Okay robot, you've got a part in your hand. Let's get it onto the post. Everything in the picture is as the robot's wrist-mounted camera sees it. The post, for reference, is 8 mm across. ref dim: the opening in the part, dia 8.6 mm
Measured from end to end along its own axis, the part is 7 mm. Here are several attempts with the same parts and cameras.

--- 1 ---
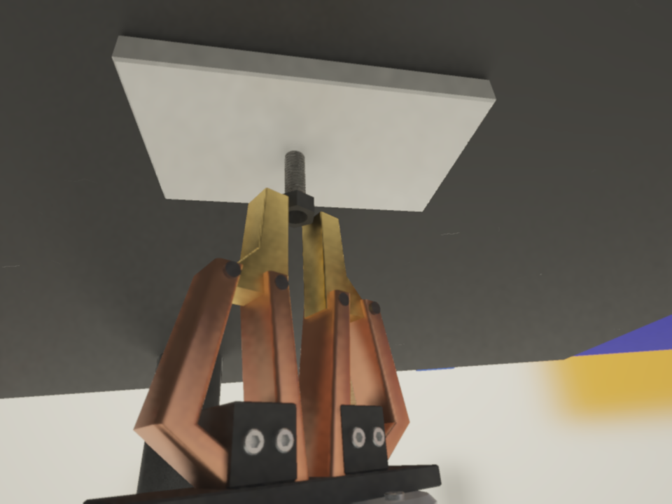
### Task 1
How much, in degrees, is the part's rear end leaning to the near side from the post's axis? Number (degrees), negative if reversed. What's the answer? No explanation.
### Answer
0.0

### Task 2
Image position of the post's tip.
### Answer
(295, 195)

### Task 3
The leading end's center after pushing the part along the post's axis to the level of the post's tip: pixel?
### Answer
(295, 195)

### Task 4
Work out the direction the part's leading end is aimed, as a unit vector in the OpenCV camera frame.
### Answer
[-0.06, -0.89, 0.45]

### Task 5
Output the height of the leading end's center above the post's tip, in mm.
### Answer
3

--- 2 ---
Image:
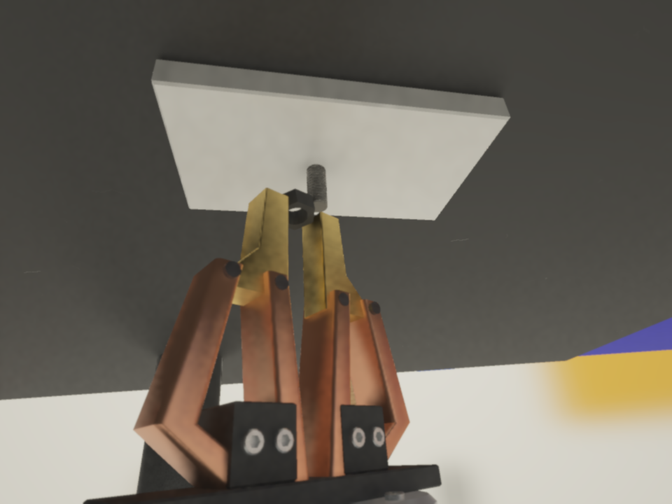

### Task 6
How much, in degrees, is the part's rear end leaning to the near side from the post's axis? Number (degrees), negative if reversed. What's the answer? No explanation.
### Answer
8.1

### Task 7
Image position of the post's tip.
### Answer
(317, 207)

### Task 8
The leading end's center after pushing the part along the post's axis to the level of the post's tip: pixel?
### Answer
(293, 197)

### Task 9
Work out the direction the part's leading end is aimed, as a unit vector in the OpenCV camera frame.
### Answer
[-0.19, -0.81, 0.56]

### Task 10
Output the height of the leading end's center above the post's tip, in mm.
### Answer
2

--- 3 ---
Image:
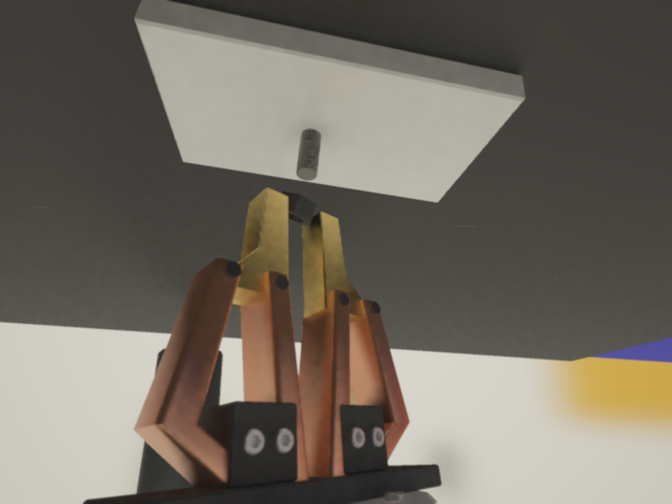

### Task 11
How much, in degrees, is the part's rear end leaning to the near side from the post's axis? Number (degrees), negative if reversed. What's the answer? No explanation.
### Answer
-13.1

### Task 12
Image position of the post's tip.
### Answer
(306, 174)

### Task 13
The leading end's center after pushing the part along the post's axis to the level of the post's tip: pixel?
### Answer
(303, 177)

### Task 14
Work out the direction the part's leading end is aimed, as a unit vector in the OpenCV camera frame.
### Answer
[0.36, -0.92, 0.18]

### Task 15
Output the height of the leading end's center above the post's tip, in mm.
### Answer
10
